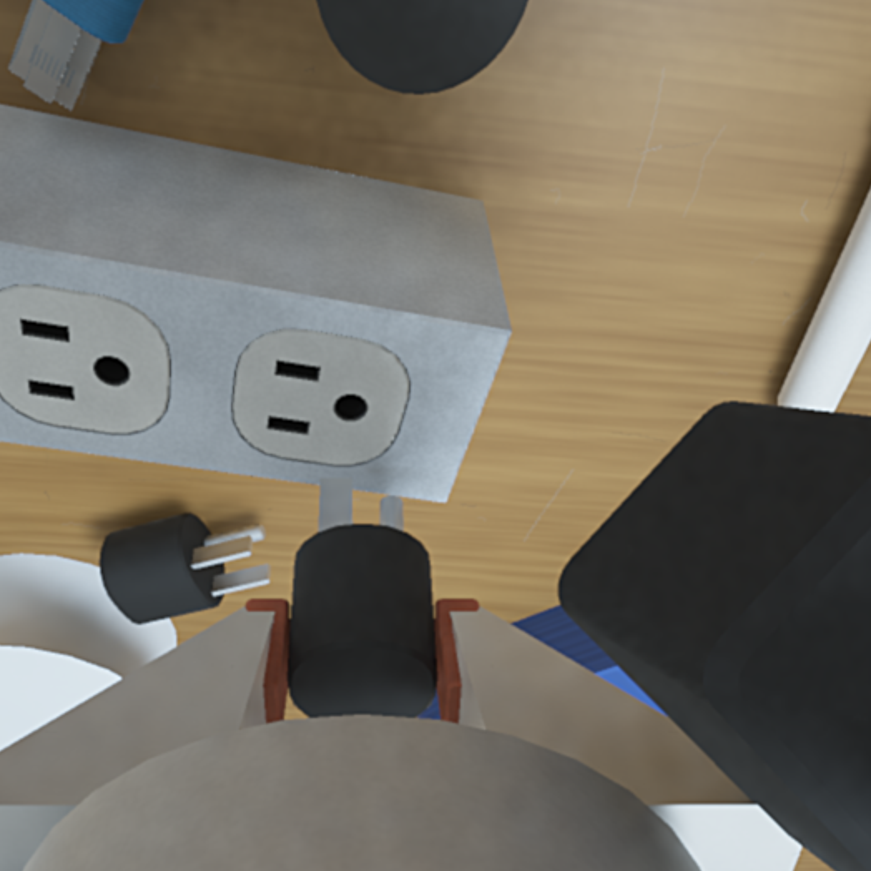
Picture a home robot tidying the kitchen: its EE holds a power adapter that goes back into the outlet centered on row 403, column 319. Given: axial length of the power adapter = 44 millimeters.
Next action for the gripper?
Swing the power adapter's back end 3° toward the camera, pivoting on its tip. Roll it 11° clockwise, as seen from its back end. Shift the power adapter 8 mm left and 21 mm toward the camera. Then push it straight in.
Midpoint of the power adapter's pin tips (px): (362, 501)
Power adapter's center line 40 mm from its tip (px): (362, 669)
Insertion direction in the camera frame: [-0.01, -0.77, 0.63]
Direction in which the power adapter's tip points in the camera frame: [0.00, -0.80, 0.59]
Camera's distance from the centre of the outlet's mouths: 16.1 cm
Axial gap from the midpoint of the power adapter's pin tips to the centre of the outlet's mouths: 5 mm
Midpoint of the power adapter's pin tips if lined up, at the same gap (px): (319, 420)
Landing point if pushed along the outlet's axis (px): (362, 484)
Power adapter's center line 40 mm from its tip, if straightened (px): (365, 663)
